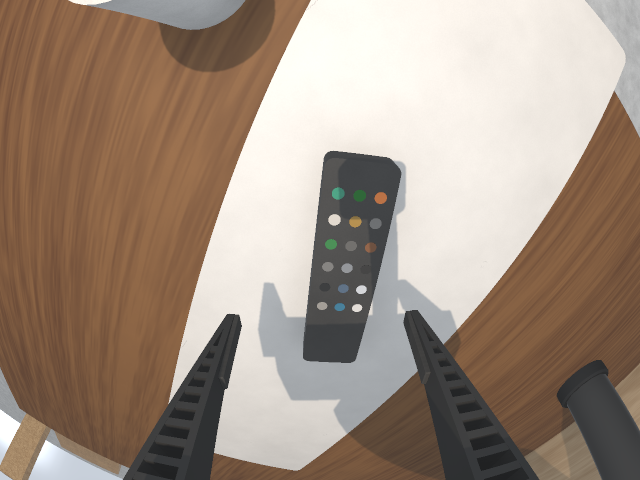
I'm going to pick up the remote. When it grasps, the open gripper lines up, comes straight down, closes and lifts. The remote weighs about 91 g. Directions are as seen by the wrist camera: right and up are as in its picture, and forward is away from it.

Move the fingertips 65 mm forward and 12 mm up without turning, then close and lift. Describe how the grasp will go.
It's held firmly, and lifts cleanly.

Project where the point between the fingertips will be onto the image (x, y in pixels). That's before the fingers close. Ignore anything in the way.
(322, 279)

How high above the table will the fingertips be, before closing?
3 mm

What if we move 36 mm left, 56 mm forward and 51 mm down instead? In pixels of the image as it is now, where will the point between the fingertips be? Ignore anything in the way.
(270, 368)

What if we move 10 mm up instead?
(322, 300)

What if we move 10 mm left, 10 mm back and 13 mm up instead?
(300, 298)

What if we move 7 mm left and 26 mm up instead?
(307, 267)

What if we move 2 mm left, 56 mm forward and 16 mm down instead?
(318, 323)

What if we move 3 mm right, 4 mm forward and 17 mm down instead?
(329, 350)

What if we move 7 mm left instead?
(309, 320)

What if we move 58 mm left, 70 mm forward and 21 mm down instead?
(242, 322)
